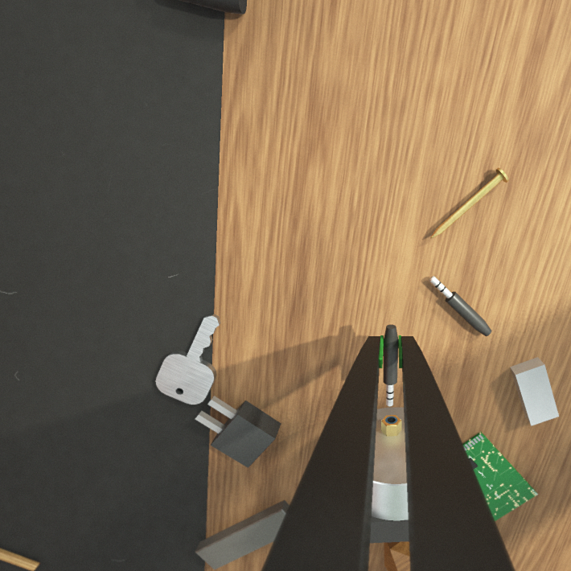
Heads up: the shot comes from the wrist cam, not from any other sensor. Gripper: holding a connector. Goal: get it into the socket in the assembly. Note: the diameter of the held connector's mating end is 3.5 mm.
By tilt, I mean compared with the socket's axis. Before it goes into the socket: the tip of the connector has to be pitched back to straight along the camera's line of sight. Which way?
Toward the lens

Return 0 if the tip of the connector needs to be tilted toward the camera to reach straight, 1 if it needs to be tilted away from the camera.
0

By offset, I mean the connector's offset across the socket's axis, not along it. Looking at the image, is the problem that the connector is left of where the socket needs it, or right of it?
It's left of it.

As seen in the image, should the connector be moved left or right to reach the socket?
Right
